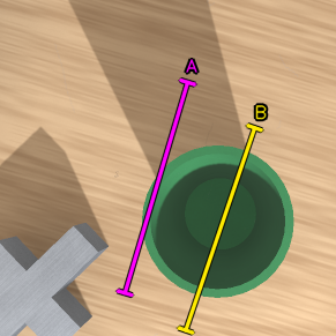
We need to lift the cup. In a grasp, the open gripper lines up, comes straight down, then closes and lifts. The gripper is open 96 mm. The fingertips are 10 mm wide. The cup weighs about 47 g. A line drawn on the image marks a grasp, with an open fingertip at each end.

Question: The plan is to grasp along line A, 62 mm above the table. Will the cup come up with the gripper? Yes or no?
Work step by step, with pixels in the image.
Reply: Open fingertips: [124, 293] and [187, 82]
Way in: clear.
The fingers overlap it by 24 mm from their tips.
They only catch its edge, so the first finger pushes it aside.
Answer: No
